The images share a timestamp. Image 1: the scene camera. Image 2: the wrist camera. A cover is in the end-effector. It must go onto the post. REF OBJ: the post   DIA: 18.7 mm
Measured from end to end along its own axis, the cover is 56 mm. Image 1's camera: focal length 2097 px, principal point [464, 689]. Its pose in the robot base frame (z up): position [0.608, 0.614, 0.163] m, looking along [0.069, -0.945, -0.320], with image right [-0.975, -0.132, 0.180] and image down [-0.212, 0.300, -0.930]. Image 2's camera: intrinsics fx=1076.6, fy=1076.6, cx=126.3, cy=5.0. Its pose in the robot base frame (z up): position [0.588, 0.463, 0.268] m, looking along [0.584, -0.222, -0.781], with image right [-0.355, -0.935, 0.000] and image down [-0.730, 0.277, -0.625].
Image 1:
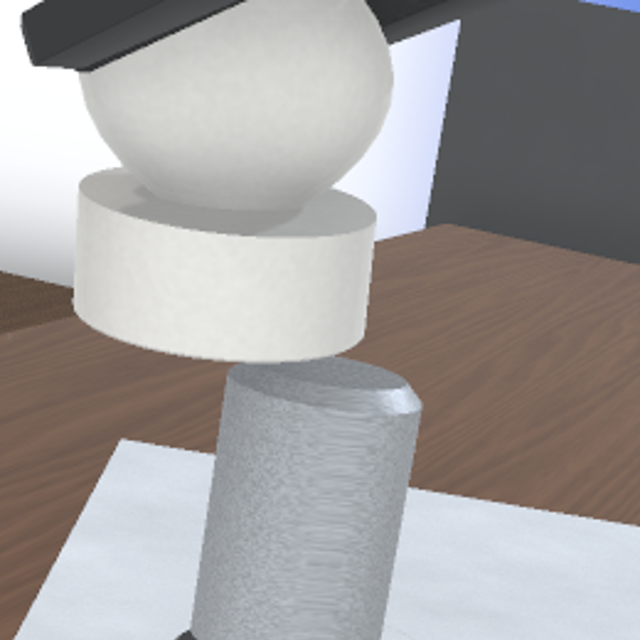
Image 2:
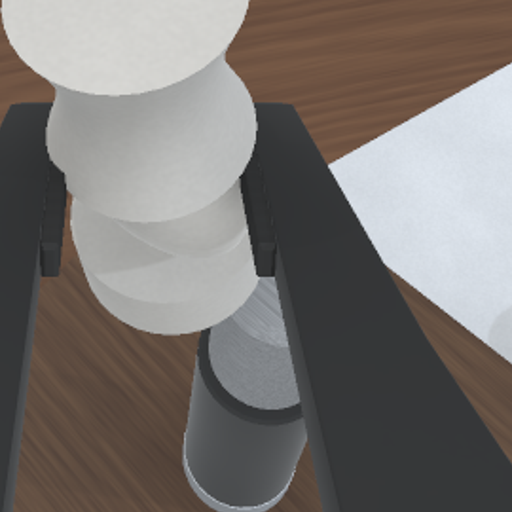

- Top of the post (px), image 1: [328, 369]
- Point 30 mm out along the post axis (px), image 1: [381, 44]
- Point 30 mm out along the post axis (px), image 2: [315, 170]
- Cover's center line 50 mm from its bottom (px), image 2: [131, 29]
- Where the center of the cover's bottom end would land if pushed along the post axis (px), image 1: [211, 376]
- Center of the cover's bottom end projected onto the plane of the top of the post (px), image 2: [172, 262]
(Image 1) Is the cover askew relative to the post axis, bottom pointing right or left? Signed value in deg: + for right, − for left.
3
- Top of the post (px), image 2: [286, 277]
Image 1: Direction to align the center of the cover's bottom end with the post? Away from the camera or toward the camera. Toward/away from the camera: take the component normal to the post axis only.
Away
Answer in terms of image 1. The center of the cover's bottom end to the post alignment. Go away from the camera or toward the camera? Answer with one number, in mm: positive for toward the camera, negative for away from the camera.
-12
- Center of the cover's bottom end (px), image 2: [173, 246]
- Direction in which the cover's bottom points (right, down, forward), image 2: [0.12, 0.62, 0.78]
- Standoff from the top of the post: 5 mm
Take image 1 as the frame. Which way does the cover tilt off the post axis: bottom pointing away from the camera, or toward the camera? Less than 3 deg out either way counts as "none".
Away
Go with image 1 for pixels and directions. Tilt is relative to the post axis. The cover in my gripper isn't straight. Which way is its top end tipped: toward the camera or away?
Toward the camera.
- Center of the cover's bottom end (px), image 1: [220, 319]
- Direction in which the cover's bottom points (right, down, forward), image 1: [-0.13, 0.90, 0.42]
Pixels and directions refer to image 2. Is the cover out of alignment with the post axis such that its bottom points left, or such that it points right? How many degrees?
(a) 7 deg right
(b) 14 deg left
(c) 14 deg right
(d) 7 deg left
a
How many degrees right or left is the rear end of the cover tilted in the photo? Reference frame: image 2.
7° left.
